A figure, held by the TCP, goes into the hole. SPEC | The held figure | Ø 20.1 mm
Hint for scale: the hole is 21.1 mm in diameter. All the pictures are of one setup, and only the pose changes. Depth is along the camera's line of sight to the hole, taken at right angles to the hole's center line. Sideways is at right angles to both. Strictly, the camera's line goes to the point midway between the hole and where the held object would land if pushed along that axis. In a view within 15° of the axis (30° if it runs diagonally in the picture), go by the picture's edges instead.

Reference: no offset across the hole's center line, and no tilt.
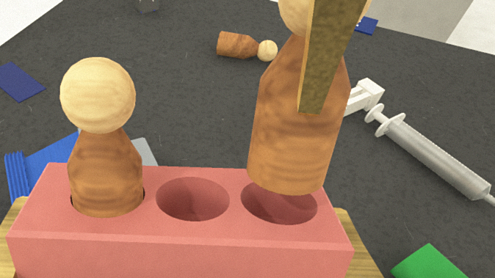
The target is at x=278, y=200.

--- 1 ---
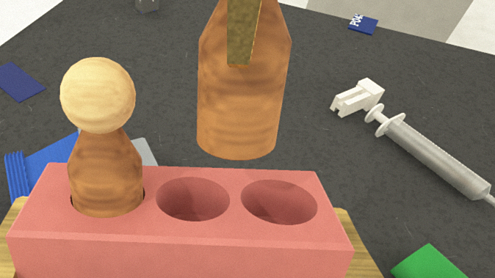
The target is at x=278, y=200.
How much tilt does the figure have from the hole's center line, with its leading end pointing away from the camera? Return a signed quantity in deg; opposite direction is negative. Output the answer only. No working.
1
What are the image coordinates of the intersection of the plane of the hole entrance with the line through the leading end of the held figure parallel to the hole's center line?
x=228, y=195

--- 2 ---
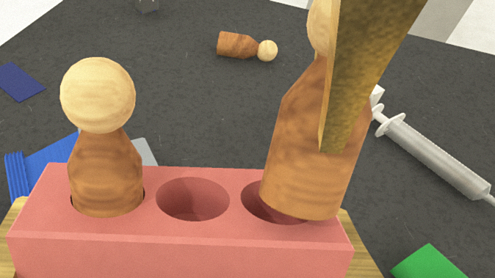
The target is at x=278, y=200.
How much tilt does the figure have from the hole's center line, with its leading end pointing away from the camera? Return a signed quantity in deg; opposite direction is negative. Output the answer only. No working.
-11
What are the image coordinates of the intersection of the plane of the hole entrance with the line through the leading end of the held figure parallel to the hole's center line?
x=293, y=215

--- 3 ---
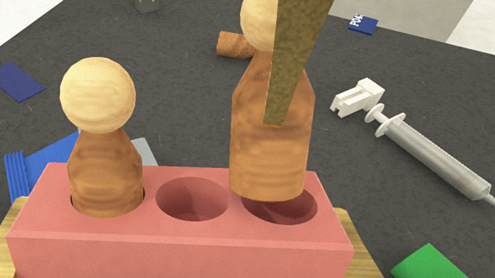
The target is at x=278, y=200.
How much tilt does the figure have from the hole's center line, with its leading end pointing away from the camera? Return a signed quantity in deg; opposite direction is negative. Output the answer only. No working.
-10
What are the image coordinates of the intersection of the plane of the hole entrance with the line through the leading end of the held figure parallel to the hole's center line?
x=262, y=197

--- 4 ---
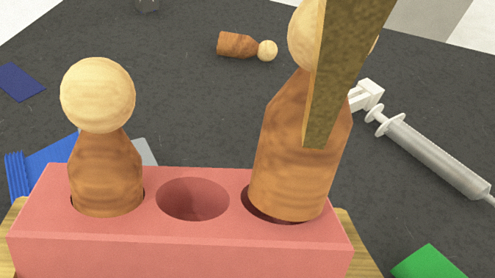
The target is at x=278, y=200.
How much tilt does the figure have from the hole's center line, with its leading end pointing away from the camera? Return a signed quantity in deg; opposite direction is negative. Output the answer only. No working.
-3
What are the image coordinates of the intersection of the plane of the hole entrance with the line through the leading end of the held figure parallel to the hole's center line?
x=283, y=204

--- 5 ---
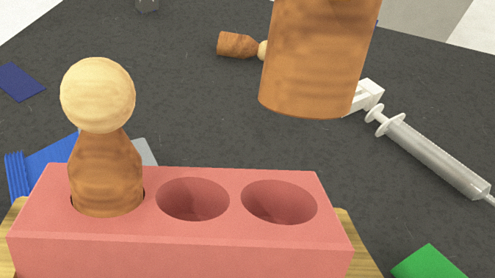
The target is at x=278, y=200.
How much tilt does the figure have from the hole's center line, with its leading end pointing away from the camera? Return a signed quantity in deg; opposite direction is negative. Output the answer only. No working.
-5
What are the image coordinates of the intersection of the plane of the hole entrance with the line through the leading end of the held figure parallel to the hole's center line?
x=278, y=208

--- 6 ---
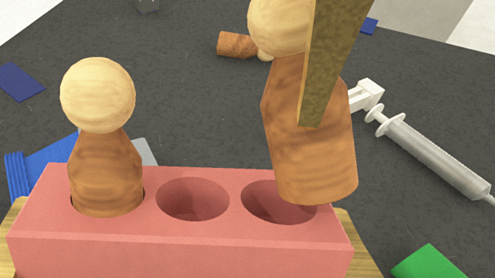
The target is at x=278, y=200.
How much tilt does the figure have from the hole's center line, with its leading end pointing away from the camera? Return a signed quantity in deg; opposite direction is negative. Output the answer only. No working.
-3
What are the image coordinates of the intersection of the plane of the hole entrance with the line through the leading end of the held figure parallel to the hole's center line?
x=311, y=205

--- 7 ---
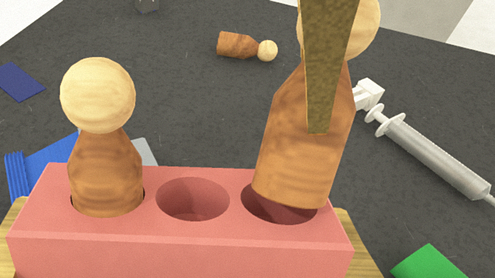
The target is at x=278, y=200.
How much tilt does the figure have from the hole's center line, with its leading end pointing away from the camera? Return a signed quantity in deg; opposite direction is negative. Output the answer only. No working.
-17
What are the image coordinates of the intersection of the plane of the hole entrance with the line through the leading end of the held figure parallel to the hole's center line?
x=285, y=203
